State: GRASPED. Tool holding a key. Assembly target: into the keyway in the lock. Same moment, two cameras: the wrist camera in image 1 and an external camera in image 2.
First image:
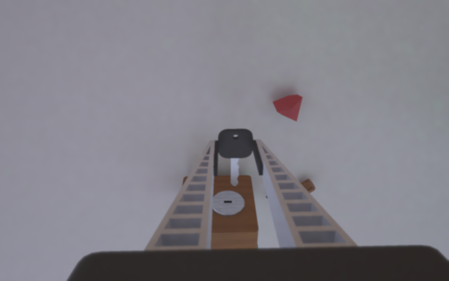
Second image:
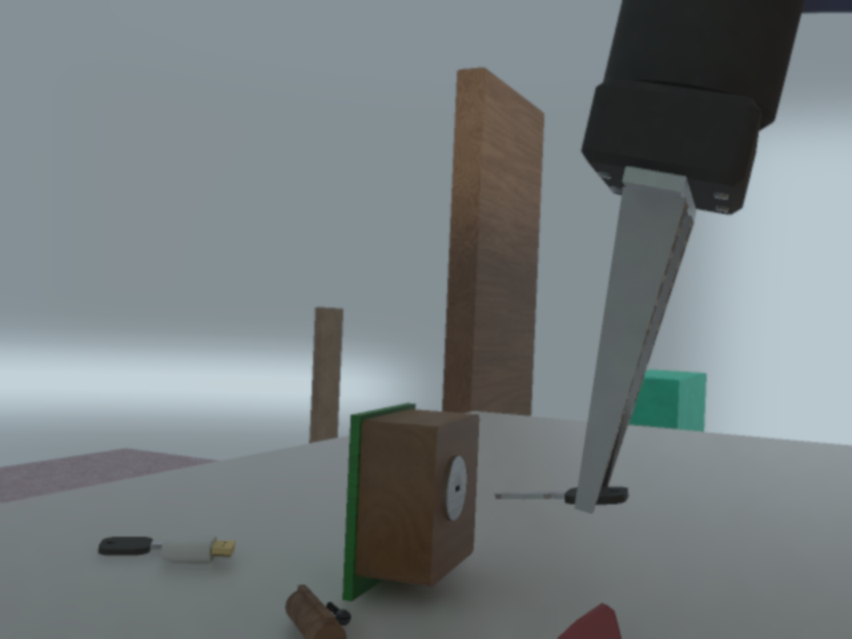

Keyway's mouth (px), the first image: (227, 201)
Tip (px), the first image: (234, 184)
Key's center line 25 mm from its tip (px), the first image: (235, 161)
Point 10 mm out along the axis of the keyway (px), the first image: (227, 192)
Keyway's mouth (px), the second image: (457, 488)
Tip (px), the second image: (495, 495)
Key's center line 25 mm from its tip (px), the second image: (556, 495)
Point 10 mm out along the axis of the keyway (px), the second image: (480, 491)
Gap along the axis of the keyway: 18.0 mm
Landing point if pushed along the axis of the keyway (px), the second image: (453, 491)
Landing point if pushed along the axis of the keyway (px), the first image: (234, 201)

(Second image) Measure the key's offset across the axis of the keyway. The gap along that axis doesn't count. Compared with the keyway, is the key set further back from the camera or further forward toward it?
Further forward

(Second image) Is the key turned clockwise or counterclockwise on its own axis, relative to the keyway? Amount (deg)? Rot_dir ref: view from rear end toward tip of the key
Can't tell exactly from this view: probably between 5 degrees clockwise and 26 degrees counterclockwise. A closer look or another angle would help.

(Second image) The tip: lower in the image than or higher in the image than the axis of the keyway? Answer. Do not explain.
Lower

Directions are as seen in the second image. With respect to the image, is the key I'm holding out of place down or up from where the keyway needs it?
down

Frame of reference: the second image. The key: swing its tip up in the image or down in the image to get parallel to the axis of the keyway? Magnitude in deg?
6 degrees up

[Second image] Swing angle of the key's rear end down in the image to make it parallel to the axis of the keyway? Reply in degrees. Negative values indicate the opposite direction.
+6
